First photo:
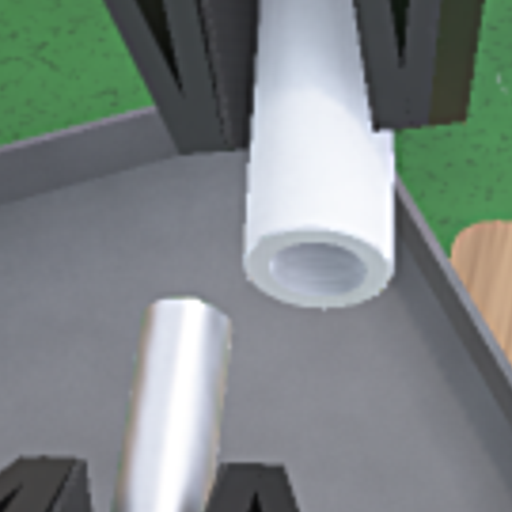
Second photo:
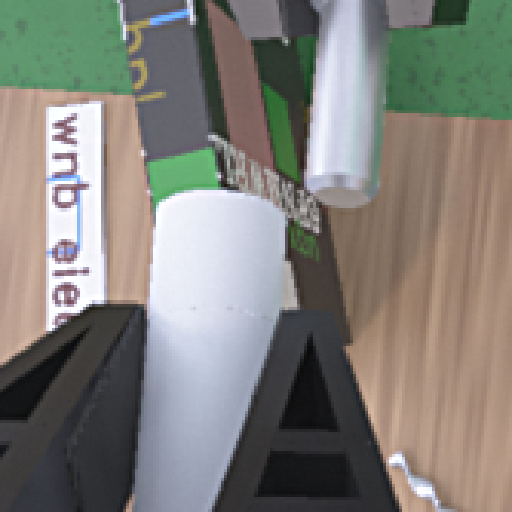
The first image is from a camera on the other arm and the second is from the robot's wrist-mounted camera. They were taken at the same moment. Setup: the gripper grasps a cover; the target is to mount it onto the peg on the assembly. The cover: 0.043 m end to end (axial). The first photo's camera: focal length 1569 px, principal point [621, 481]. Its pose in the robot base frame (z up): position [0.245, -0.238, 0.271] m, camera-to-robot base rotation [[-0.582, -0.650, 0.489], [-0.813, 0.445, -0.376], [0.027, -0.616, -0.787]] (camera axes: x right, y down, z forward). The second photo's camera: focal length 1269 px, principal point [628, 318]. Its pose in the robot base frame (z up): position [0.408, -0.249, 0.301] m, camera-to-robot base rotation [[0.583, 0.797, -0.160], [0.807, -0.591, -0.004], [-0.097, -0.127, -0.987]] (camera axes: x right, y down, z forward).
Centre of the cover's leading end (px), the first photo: [318, 270]
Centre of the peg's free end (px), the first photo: [188, 313]
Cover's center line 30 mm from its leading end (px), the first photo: [327, 28]
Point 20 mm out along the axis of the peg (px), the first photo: [212, 148]
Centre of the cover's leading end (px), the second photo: [222, 215]
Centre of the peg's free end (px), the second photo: [341, 197]
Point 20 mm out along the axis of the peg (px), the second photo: [327, 362]
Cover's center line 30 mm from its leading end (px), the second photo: [205, 474]
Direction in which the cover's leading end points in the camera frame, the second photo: [-0.04, -0.94, 0.33]
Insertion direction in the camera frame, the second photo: [0.01, -0.95, 0.32]
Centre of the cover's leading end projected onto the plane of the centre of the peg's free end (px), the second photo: [225, 190]
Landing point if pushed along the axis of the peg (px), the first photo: [315, 297]

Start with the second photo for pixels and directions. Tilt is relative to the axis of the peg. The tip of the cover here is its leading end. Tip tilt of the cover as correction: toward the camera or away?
As correction, the tip should be tilted 2° toward the camera.

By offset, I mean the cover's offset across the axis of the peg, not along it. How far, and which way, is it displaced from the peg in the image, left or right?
13 mm left

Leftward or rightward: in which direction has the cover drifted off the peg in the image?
Leftward

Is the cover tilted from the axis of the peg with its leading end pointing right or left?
Left

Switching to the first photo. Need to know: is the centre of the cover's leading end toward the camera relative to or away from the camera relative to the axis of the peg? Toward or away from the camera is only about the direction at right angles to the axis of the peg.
Toward

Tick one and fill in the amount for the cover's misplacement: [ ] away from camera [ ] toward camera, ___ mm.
Toward camera, 6 mm
